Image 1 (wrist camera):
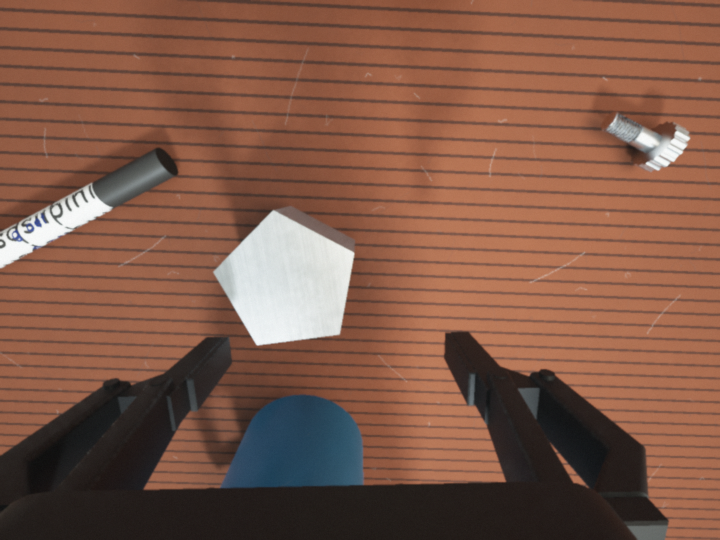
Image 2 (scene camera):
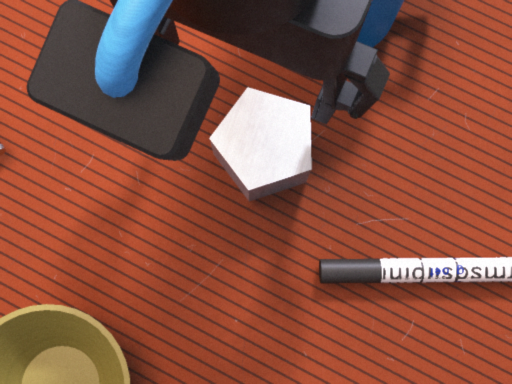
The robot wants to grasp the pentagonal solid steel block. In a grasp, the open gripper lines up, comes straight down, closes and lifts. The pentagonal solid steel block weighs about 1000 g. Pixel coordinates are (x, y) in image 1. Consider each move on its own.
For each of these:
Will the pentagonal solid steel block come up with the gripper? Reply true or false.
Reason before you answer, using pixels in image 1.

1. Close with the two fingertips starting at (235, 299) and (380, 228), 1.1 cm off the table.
Way in: clear.
The fingers overlap it by 3.1 cm from their tips.
Width at the pads: 6.4 cm
Once gripped, the pads press on it head-on.
Weight: about 1000 g
Center of mass: (295, 274), 0.4 cm horizontally from the middle of where it's gripped
The pads can hold that.
Answer: true

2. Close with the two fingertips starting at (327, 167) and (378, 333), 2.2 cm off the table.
Way in: clear.
The fingers overlap it by 2.1 cm from their tips.
They meet a corner or a slope.
That's too steep for friction to hold.
Answer: false
